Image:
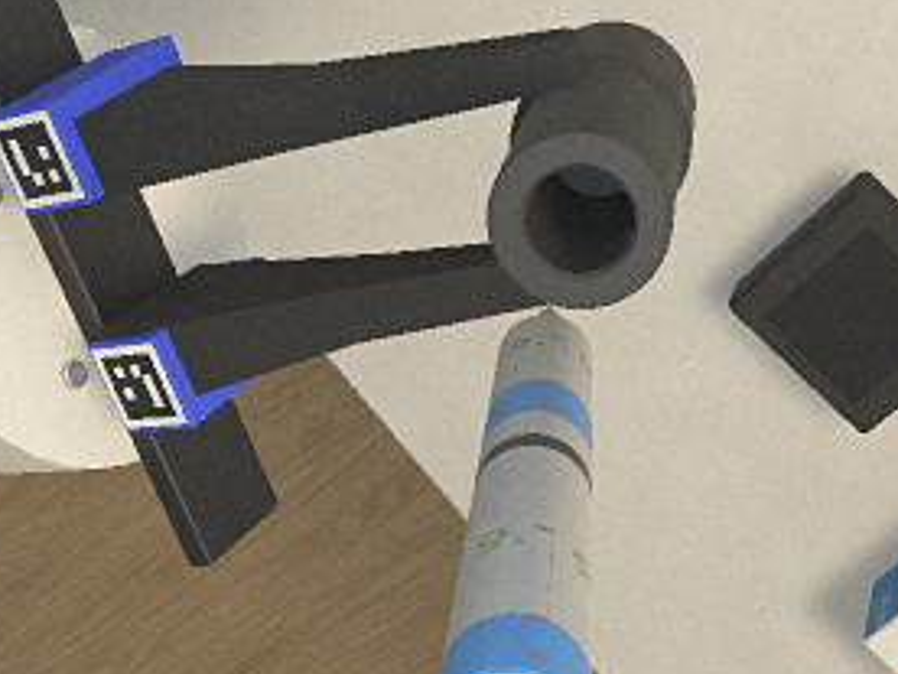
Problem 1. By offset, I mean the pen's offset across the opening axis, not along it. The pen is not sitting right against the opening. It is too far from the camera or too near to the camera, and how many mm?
Too far from the camera, by 10 mm.
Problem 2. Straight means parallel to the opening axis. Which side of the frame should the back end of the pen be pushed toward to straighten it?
Left
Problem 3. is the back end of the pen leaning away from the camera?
no
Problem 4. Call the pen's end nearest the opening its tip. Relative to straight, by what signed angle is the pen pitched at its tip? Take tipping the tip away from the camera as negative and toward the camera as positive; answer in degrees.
-6°
